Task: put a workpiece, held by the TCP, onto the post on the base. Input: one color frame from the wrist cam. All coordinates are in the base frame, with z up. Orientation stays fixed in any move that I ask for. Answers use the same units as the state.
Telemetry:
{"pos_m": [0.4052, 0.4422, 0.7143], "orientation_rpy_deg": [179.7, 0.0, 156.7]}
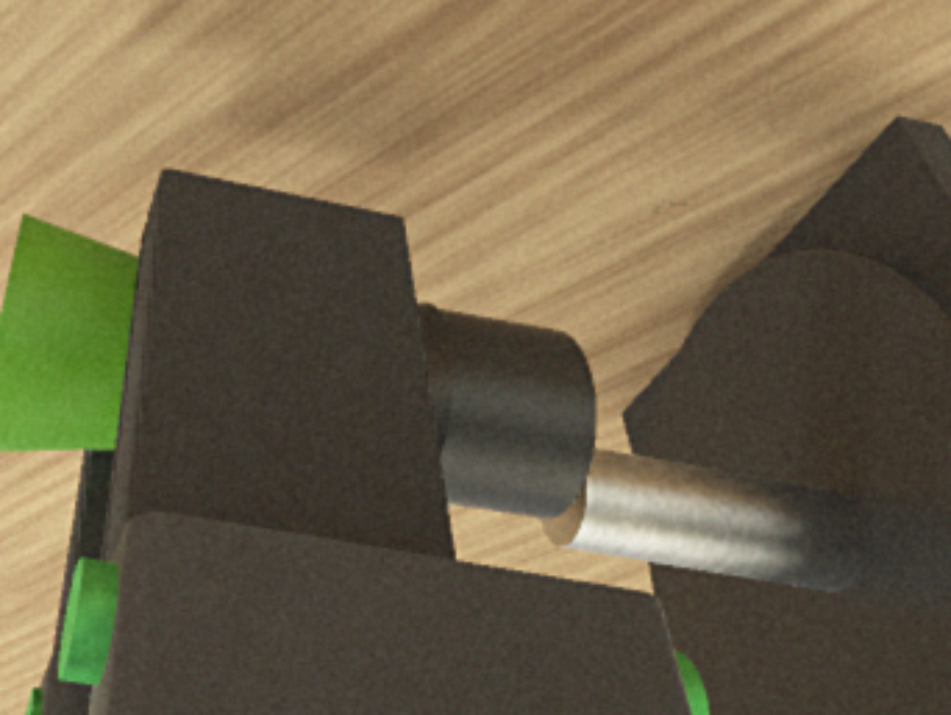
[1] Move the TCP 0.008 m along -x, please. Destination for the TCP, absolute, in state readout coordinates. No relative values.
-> [0.3972, 0.4422, 0.7143]
